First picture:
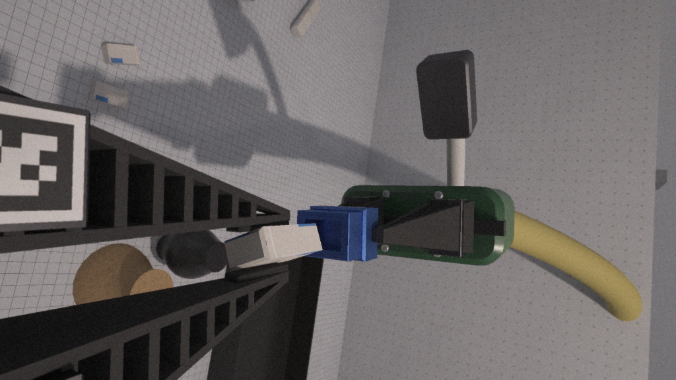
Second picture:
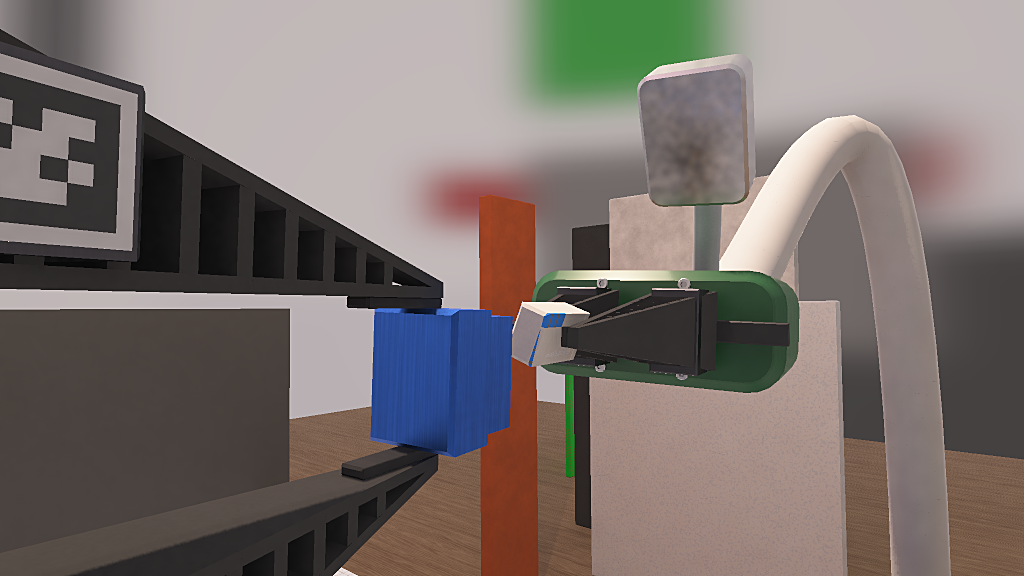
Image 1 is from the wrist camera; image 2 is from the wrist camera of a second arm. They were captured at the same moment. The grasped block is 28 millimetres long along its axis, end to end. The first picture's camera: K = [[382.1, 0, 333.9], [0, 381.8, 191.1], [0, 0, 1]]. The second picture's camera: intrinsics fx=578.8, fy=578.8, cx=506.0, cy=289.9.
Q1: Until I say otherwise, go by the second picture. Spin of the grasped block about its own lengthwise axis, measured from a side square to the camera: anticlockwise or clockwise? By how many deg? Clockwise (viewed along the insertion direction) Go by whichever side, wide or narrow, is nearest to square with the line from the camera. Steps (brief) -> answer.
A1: Across its tip, its midline runs from (517, 357) to (532, 311)
Square to the camera, that would run from (526, 359) to (522, 309)
So it's rolled about 27° anticlockwise
So: 27 degrees anticlockwise
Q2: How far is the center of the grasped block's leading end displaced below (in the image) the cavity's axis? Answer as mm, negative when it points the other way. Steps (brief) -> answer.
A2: Tip at (524, 334), cavity at (477, 367)
Gap along the axis ≈ 22.3 mm
Pushed straight in, it lands at (477, 338)
Its miss has a component of 29.4 px toward the top of the picture
Scale that way ≈ 4.36 px/mm
Offset = 29.4 / 4.36 = 6.7 mm
So: -6.7
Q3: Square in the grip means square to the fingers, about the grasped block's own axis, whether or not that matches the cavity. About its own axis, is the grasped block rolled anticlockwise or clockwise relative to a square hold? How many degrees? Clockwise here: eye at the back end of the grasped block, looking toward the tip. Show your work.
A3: Across its tip, its midline runs from (517, 357) to (532, 311)
Square in the fingers, that would run from (524, 359) to (525, 309)
So it's rolled about 20° anticlockwise
So: 20 degrees anticlockwise
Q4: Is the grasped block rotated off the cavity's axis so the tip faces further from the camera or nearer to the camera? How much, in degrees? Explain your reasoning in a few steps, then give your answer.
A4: Tip at (524, 334)
20 mm back along its center line: (559, 331)
If it were straight, that would be at (558, 331)
The difference has a component of 1.2 px nearer to the camera
At about 3.08 px/mm, that's 1.2 / 3.08 = 0.4 mm
Its back end leans asin(0.4 / 20) = 1° that way, so its tip points further from the camera
So: 1 degree further
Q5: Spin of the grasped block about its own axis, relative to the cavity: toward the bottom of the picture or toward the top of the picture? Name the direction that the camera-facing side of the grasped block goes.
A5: down
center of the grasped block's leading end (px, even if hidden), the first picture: (302, 242)
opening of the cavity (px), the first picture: (321, 234)
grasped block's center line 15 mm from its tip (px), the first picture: (273, 246)
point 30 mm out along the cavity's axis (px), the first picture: (271, 242)
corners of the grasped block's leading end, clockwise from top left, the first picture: (285, 237), (315, 226), (321, 247), (290, 257)
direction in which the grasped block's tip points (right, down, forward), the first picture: [0.51, 0.04, 0.86]
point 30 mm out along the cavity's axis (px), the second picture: (538, 358)
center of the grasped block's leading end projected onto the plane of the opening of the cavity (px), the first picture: (336, 236)
